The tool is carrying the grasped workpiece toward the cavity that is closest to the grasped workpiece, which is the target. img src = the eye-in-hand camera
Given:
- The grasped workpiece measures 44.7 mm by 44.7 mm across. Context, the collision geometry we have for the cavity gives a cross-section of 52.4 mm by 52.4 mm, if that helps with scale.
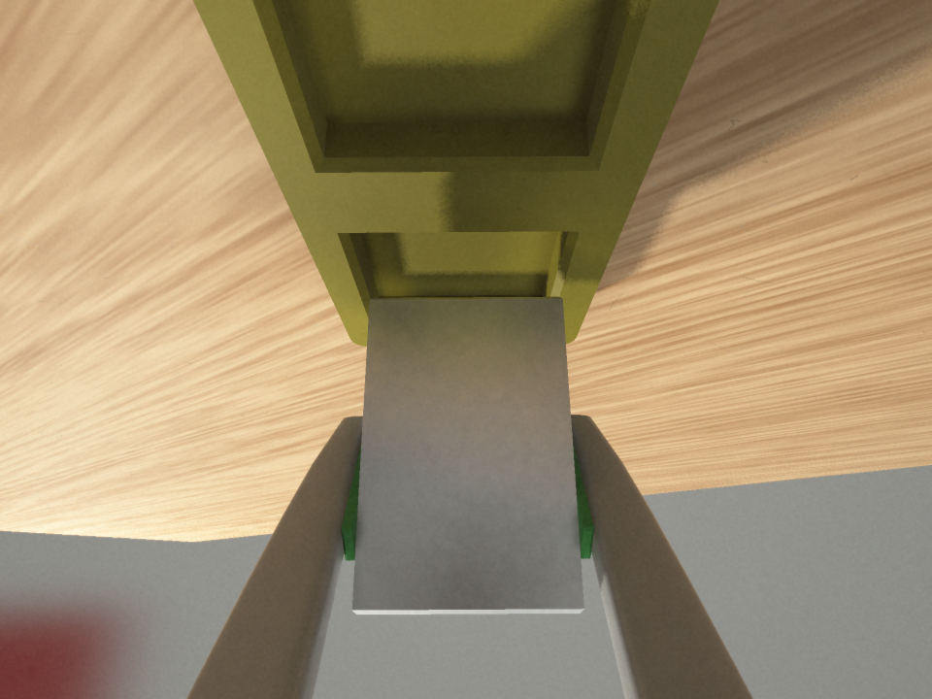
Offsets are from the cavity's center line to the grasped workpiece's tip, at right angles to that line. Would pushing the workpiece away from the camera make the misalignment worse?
No

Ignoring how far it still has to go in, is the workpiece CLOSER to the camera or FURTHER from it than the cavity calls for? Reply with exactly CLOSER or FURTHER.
CLOSER

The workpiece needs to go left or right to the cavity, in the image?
Left

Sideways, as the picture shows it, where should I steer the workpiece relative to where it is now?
Further left

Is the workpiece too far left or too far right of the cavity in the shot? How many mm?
Right, 1.7 mm
